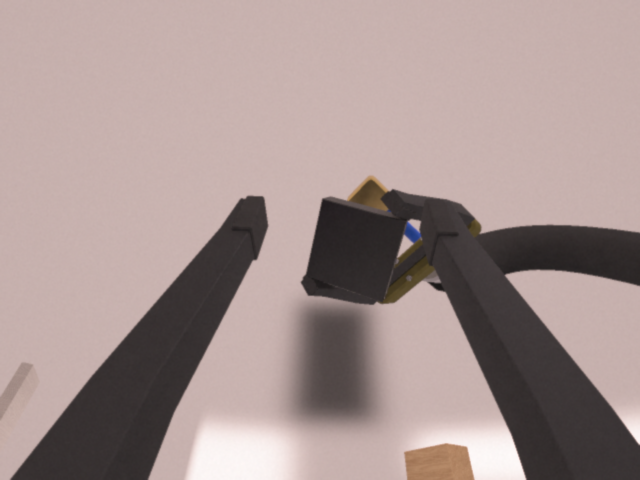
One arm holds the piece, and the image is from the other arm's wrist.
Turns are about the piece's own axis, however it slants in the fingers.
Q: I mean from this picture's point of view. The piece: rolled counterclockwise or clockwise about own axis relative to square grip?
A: Counterclockwise

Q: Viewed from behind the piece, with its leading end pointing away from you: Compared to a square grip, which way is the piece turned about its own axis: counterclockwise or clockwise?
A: Clockwise

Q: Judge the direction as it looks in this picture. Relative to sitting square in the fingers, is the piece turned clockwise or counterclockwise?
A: Counterclockwise

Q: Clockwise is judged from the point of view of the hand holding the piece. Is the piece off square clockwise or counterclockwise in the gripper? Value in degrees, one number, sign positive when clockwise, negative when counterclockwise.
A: 30
